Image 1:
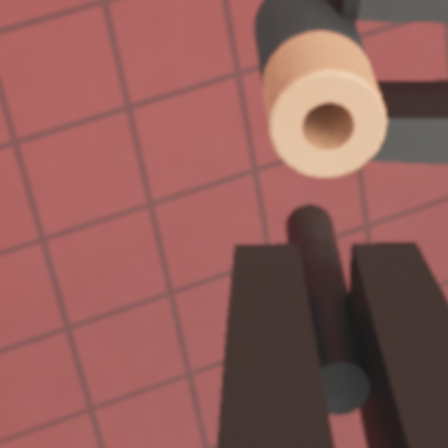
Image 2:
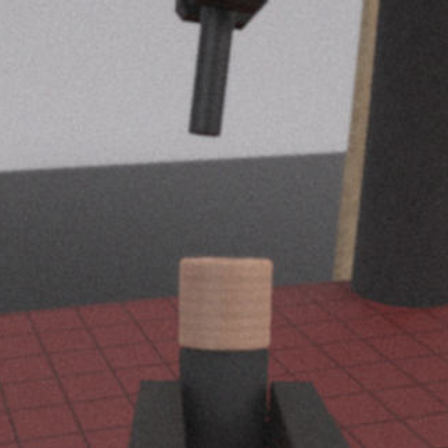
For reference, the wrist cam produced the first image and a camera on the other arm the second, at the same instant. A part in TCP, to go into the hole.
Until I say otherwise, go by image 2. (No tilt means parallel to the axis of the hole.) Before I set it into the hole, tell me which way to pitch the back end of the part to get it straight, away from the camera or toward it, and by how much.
Toward the camera by 3°
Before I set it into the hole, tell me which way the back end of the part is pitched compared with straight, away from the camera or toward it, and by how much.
Away from the camera by 3°
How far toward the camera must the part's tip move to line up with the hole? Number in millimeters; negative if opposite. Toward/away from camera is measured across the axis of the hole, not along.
4
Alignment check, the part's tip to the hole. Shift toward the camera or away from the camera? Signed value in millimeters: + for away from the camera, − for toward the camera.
-4
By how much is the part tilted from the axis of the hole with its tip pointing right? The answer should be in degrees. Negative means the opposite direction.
-6
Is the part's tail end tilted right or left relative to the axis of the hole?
right
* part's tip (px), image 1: [309, 226]
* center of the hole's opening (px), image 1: [328, 126]
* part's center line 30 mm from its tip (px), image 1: [332, 350]
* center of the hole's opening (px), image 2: [225, 259]
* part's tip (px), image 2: [204, 134]
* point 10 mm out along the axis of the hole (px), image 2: [227, 196]
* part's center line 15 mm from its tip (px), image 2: [215, 37]
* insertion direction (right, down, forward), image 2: [-0.01, 0.99, 0.16]
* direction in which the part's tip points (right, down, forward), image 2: [-0.11, 0.99, 0.13]
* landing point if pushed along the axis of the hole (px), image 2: [202, 258]
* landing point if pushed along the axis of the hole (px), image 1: [294, 149]
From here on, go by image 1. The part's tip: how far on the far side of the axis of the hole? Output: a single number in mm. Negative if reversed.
2
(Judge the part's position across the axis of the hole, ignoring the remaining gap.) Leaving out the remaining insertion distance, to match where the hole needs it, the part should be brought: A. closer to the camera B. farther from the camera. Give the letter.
A
